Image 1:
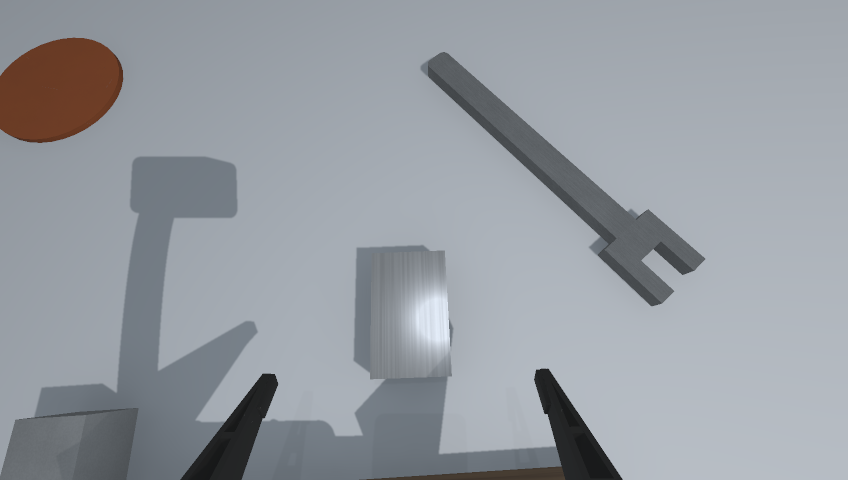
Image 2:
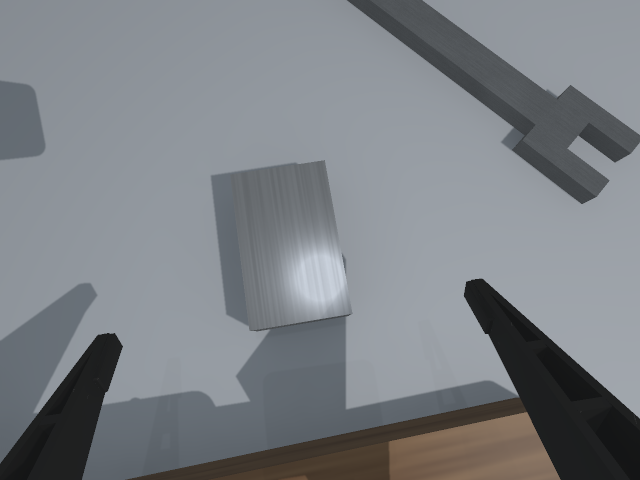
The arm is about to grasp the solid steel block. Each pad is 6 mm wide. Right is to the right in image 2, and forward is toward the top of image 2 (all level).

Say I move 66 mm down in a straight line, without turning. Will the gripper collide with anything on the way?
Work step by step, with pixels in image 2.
Path of the gripper's tip: (294, 313) to (302, 320)
Height above the table: 63 mm to -3 mm
After 61 mm, a finger hits the table at (422, 306).
Answer: Yes
